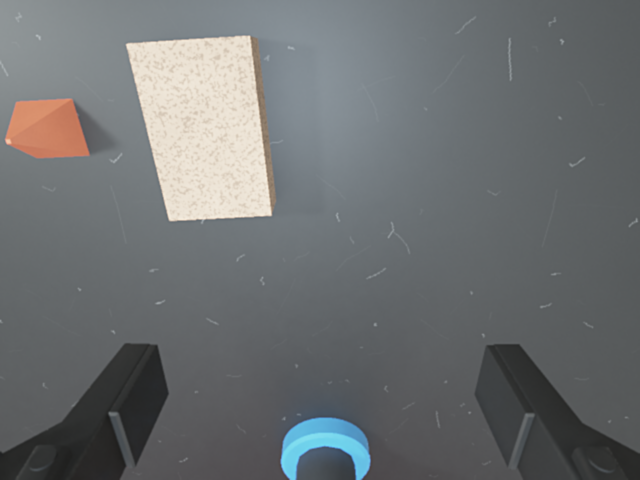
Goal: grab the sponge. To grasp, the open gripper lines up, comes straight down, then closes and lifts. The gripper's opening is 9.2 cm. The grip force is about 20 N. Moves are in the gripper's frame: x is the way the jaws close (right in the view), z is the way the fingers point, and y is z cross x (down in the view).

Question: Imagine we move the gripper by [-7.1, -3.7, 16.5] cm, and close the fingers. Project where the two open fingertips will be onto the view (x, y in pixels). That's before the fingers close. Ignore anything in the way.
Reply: [138, 136] and [282, 136]

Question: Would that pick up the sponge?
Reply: Yes

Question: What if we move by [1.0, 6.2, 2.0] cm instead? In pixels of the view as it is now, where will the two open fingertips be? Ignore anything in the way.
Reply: [232, 449] and [457, 449]

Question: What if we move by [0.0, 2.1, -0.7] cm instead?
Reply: [167, 438] and [475, 439]
